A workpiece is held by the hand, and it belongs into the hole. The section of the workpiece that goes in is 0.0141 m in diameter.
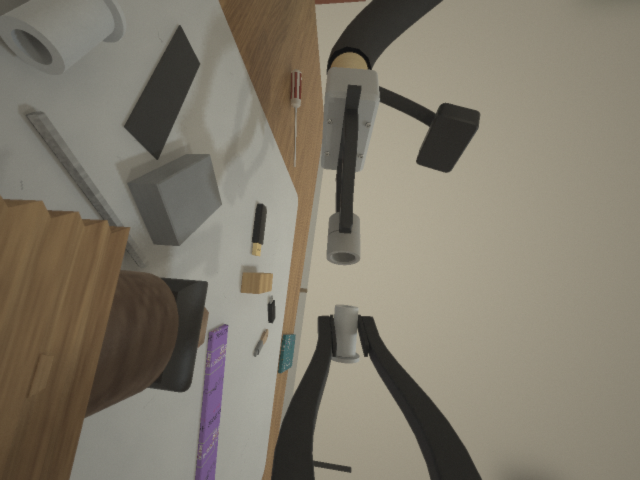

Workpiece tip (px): x=346, y=306
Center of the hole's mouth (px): x=343, y=258
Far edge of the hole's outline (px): x=343, y=263
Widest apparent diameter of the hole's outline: 24 px
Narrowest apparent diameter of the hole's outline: 10 px
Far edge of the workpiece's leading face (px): x=346, y=305
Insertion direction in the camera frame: [0.08, -0.86, 0.51]
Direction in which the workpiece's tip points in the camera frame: [0.09, -0.99, 0.14]
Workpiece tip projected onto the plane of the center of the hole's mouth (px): x=347, y=258
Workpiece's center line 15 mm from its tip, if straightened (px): x=346, y=332
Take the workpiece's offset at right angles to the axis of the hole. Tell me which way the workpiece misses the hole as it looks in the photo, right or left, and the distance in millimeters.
Right, 3.1 millimeters
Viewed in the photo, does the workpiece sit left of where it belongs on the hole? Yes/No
No
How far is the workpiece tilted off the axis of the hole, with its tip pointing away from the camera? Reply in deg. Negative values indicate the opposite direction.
-22
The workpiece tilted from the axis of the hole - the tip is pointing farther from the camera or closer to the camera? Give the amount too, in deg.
22 deg closer
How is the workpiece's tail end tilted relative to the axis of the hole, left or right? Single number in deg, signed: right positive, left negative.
-3
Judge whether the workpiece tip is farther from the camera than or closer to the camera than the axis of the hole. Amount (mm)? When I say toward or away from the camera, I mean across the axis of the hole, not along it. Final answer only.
0.4 mm farther
